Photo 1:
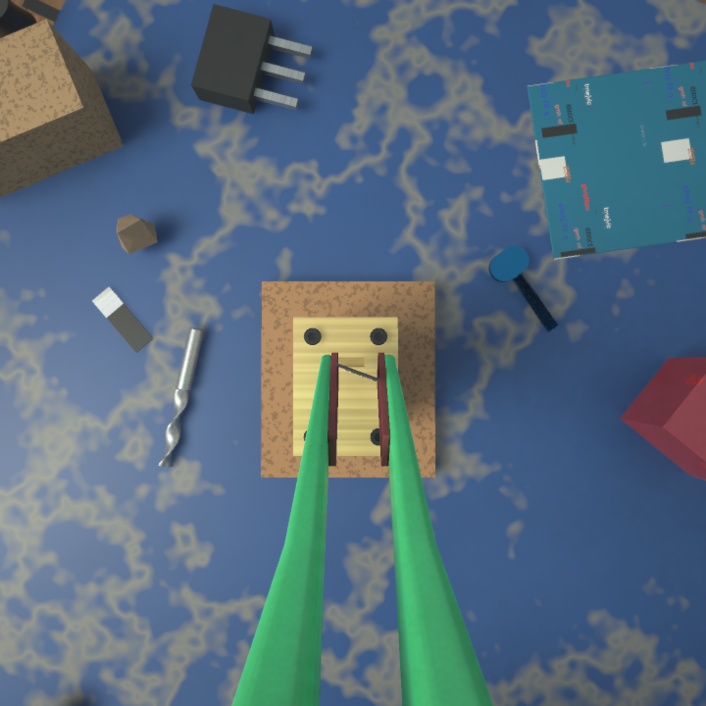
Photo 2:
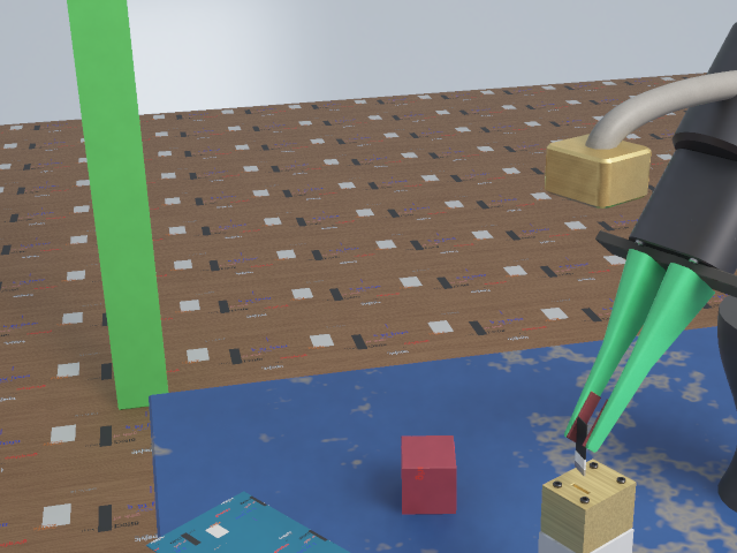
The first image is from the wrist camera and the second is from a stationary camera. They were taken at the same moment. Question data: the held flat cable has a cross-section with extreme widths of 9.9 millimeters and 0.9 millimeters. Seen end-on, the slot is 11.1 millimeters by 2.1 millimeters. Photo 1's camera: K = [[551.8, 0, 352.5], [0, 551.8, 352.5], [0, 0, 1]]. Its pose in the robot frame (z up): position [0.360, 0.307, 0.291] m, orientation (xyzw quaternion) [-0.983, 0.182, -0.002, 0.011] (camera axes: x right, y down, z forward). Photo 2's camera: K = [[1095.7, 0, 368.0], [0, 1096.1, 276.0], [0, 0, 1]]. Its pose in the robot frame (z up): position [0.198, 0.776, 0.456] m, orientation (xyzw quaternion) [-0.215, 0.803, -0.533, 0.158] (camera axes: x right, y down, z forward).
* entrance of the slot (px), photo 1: [344, 362]
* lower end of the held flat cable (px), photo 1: [358, 373]
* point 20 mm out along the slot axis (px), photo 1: [343, 361]
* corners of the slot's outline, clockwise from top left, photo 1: [325, 358], [364, 358], [364, 365], [325, 365]
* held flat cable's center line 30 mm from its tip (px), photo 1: [357, 371]
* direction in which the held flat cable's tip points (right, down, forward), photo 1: [0.02, 0.05, 1.00]
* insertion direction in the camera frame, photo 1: [0.00, 0.02, 1.00]
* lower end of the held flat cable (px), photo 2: [579, 471]
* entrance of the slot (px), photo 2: [580, 488]
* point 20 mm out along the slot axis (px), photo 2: [582, 455]
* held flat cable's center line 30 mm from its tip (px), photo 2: [582, 421]
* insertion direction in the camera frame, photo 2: [0.02, 0.92, 0.38]
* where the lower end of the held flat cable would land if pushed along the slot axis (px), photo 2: [579, 483]
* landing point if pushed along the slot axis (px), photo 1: [358, 373]
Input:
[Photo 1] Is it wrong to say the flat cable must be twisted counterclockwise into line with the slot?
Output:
No
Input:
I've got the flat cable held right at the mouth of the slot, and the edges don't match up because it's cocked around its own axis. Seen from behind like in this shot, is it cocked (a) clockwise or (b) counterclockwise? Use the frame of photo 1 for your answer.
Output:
a
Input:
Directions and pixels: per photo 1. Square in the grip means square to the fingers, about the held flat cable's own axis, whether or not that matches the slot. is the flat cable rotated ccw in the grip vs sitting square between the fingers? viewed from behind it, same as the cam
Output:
no
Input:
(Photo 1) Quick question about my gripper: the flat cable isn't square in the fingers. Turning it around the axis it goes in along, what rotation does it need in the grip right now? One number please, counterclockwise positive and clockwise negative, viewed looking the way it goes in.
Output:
20°
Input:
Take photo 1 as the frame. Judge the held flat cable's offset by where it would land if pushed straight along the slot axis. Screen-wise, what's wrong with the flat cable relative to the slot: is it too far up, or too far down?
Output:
It's too far down on the screen.
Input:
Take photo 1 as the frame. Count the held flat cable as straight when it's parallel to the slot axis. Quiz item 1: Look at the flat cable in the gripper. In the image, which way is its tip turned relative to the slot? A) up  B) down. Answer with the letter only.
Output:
B
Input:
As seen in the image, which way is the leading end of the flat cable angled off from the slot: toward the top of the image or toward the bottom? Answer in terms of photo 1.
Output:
bottom
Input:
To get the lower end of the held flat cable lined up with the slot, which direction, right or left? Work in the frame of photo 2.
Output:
right
